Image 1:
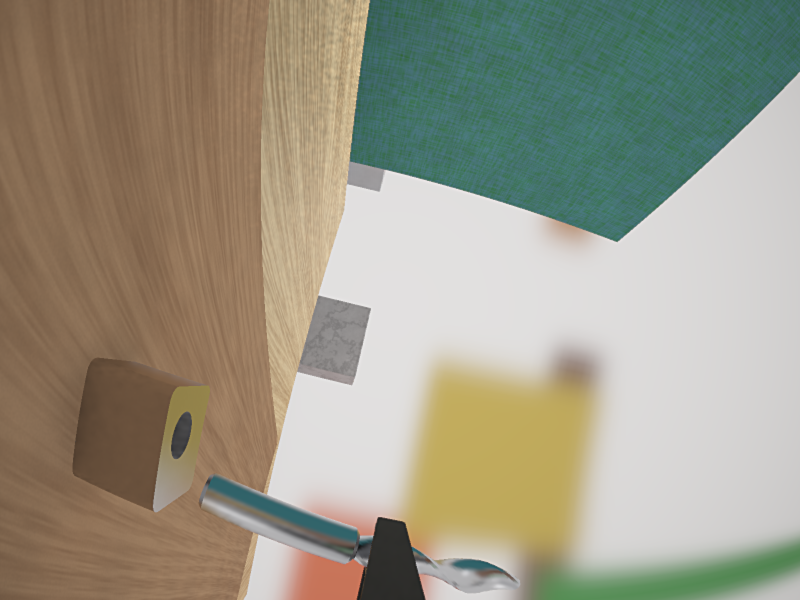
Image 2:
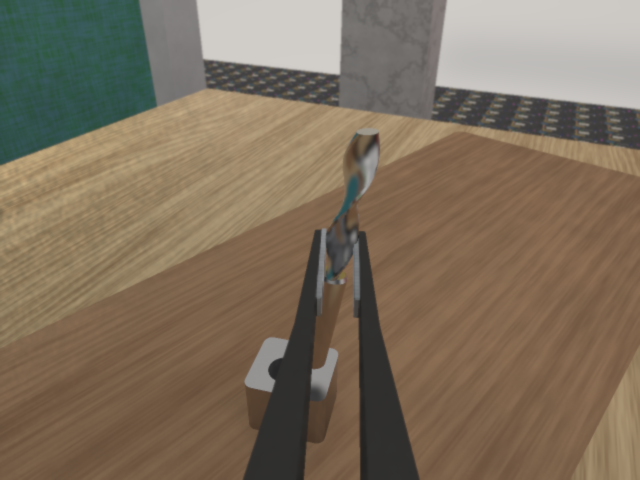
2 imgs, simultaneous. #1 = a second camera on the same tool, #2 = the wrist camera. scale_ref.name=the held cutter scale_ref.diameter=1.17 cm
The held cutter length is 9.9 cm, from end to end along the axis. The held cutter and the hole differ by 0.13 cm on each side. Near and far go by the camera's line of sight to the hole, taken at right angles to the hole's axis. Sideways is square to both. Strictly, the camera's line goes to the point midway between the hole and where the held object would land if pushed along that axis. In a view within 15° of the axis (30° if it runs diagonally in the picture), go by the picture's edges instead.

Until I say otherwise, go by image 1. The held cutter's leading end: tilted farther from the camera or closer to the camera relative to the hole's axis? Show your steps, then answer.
If it were straight, the held cutter would be seen about 75° from end-on
It's seen about 83° from end-on
Its back end leans 83 - 75 = 8° farther from the camera, so its leading end points closer to the camera
Answer: closer
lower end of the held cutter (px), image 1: (205, 489)
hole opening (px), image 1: (181, 435)
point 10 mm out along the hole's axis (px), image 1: (213, 446)
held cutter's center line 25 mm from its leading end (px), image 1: (288, 524)
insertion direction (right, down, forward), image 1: [-0.97, -0.24, -0.07]
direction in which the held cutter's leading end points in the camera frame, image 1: [-0.91, -0.41, -0.13]
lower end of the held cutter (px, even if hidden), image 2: (311, 361)
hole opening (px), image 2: (284, 369)
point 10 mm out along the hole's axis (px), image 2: (283, 352)
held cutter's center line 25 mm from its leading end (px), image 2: (322, 314)
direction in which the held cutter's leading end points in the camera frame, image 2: [-0.19, 0.86, 0.48]
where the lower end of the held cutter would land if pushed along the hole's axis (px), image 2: (311, 378)
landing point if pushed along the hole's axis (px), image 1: (172, 478)

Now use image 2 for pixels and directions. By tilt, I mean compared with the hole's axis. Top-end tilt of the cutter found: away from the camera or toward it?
The top end is tilted 2° away from the camera.

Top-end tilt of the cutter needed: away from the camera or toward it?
The top end needs tilting 2° toward the camera.
